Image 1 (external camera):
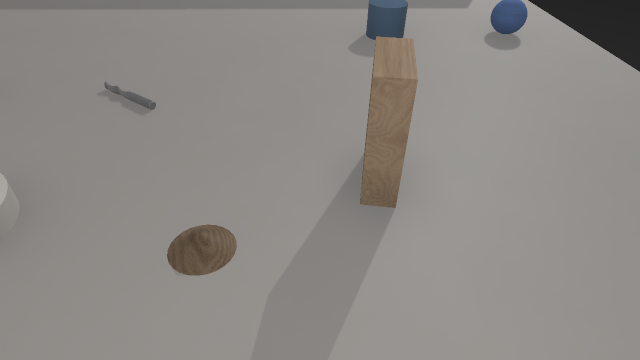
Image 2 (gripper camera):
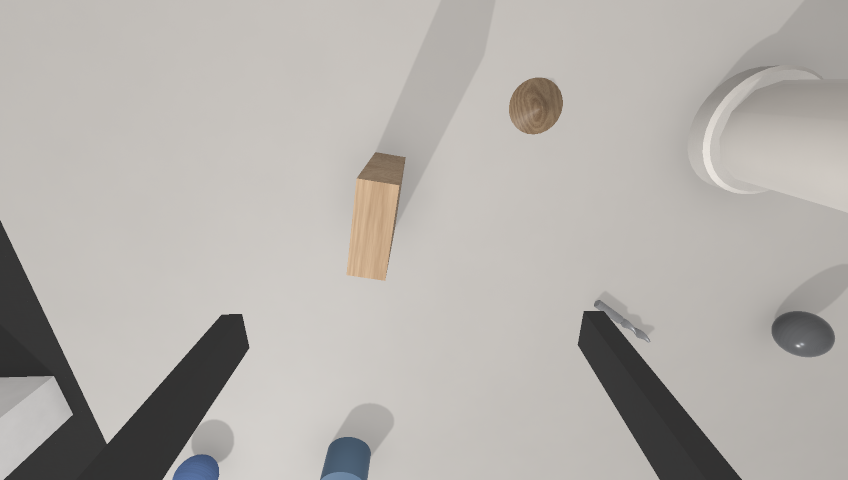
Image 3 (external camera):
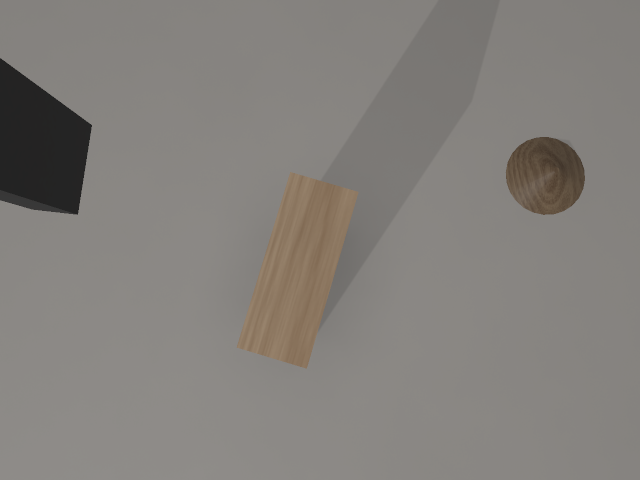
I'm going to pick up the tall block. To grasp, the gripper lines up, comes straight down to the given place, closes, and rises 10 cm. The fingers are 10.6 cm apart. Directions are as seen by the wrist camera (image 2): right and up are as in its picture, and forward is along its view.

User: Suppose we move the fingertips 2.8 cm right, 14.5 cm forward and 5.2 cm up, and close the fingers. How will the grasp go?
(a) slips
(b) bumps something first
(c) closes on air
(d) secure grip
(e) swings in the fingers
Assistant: b

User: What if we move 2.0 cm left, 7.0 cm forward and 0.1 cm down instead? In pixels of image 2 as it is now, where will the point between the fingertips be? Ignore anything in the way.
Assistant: (378, 298)

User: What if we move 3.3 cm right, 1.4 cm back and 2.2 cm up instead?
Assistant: (528, 261)
